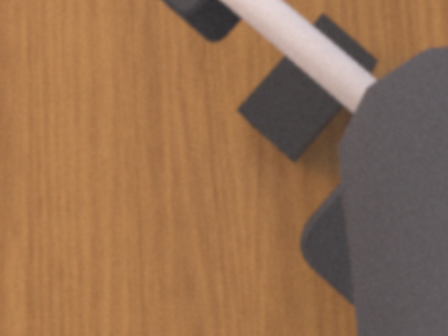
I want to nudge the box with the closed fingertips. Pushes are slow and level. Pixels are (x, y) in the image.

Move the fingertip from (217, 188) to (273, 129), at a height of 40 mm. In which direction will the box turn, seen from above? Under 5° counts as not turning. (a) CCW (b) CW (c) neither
c
